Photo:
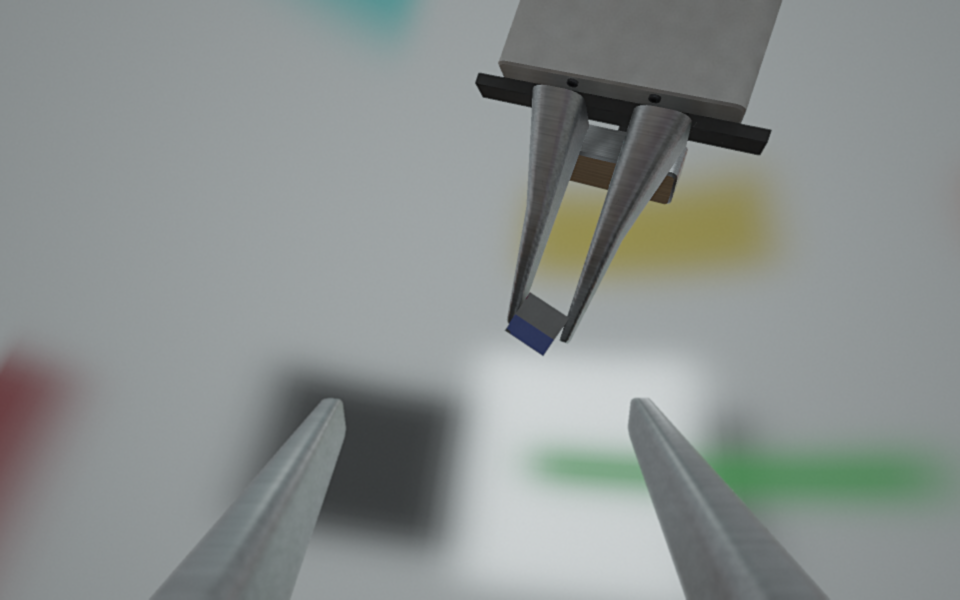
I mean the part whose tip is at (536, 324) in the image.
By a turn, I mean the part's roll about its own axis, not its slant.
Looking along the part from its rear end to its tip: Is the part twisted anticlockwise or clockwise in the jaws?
Anticlockwise
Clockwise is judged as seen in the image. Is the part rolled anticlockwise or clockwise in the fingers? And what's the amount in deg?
16 degrees clockwise
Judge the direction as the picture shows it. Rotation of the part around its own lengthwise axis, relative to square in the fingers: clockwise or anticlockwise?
Clockwise
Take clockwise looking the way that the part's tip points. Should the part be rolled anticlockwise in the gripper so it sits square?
No
